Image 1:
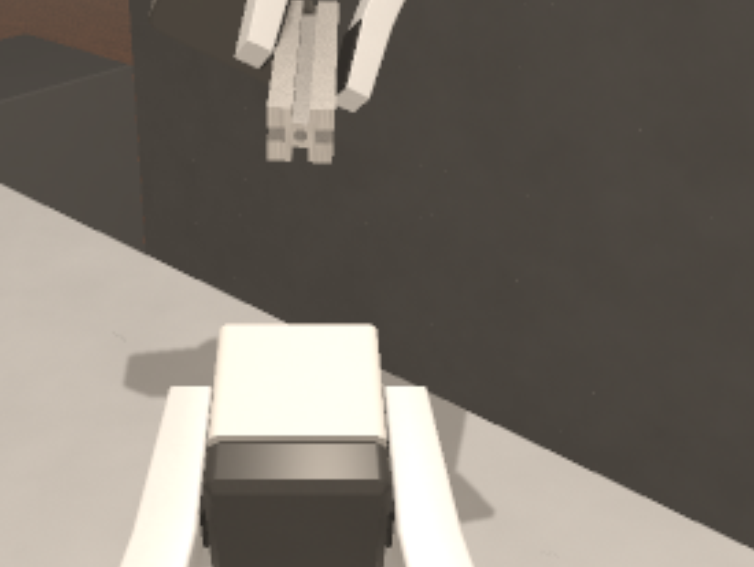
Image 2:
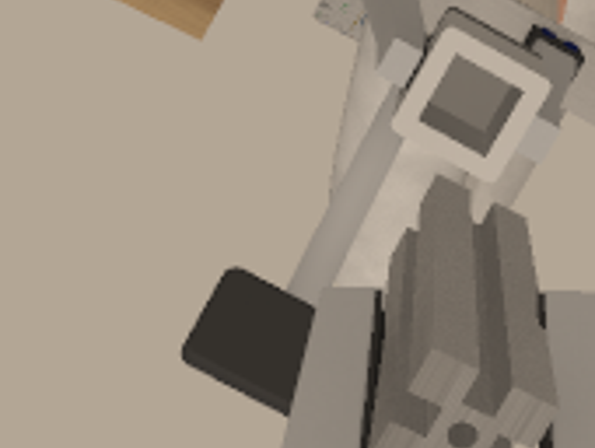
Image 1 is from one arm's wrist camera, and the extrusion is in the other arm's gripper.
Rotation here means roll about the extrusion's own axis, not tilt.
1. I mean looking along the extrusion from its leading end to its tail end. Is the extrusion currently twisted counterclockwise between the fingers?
Yes
